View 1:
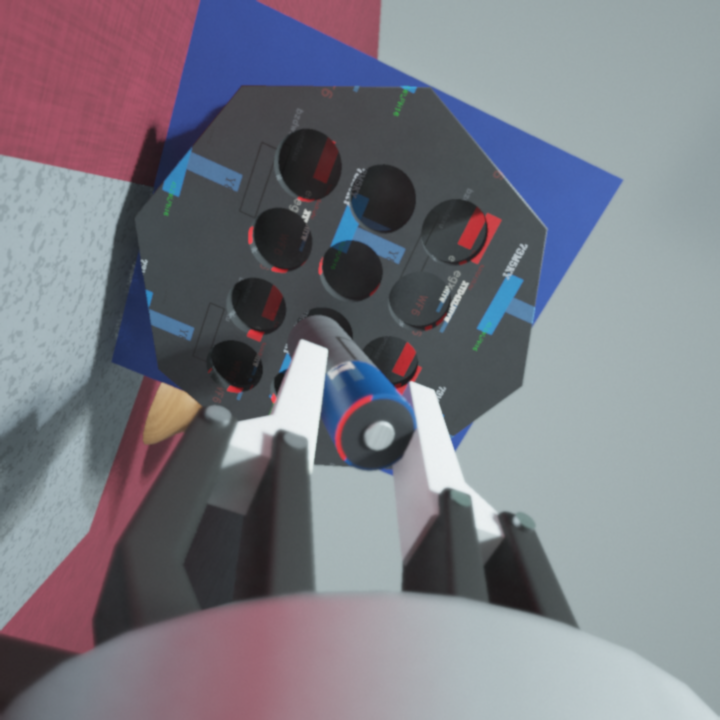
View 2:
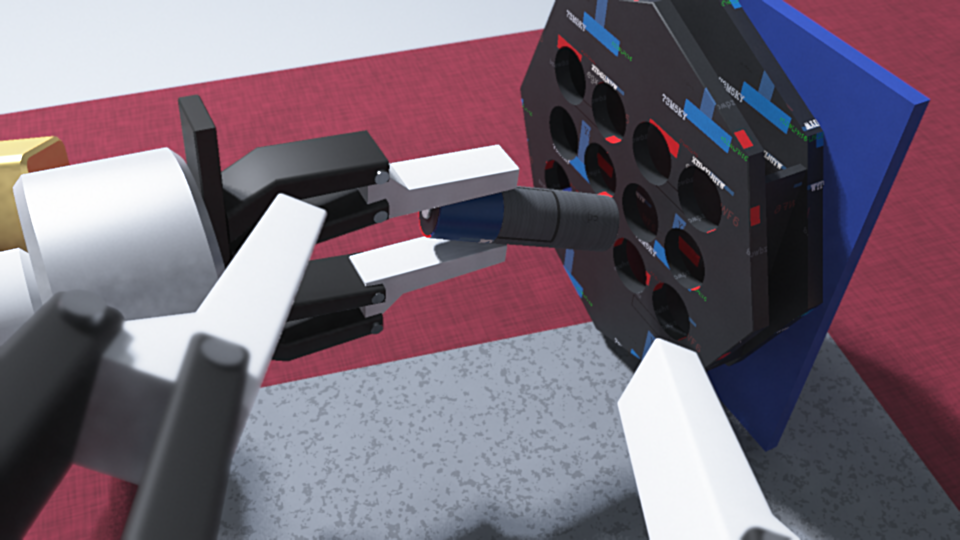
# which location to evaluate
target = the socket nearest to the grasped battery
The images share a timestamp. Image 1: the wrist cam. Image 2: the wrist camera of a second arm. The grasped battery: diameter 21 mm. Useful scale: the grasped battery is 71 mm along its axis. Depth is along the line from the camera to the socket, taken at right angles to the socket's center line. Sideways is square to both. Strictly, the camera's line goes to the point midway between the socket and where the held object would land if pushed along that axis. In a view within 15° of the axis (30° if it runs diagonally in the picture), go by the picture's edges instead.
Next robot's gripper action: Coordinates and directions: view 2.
Swing the grasped battery's rear end 20 deg toward the bottom of the picture and 6 deg further from the camera, pivoting on its tip. Shift the grasped battery 2.7 mm nearer to the camera. Then guide it straight in.
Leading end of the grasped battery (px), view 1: [315, 343]
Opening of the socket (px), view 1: [323, 335]
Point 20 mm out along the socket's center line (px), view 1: [315, 356]
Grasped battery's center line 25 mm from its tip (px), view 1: [332, 368]
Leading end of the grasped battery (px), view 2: [604, 223]
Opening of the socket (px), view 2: [639, 212]
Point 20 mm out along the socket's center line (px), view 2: [594, 228]
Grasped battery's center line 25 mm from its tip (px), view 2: [545, 218]
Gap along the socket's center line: 14.1 mm
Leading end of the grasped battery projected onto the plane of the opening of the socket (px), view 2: [635, 212]
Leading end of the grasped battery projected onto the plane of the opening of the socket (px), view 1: [321, 329]
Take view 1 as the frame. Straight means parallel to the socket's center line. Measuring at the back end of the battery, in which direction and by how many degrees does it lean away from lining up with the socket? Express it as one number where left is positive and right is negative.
-18°
